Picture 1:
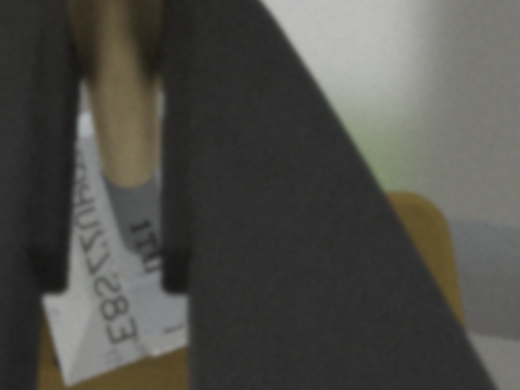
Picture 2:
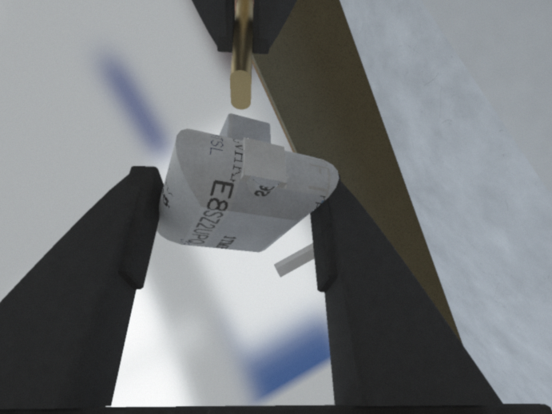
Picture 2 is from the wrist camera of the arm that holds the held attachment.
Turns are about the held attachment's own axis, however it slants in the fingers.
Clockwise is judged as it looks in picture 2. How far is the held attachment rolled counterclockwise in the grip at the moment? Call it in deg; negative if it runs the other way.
-19
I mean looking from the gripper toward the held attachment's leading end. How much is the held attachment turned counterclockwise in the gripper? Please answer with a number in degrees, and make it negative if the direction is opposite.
-19
